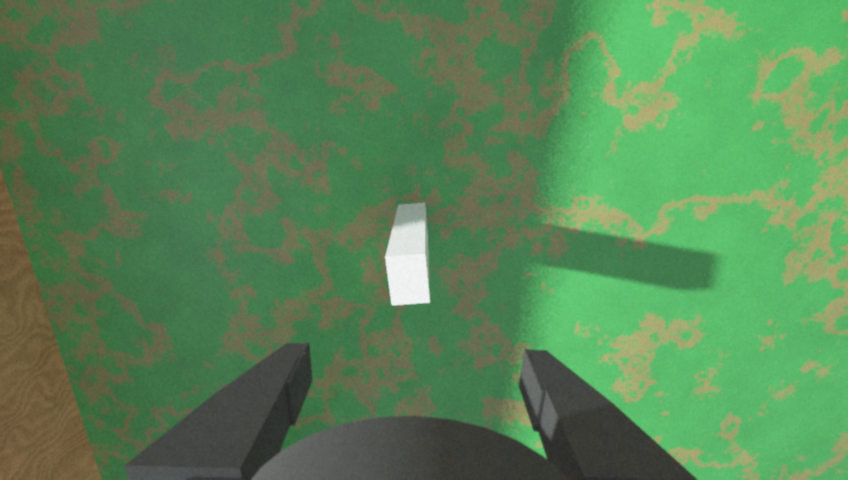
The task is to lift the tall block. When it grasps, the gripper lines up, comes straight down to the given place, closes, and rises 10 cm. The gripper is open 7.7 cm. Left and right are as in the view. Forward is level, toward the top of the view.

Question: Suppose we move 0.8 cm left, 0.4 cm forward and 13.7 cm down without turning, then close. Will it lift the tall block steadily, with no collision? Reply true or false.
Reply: true
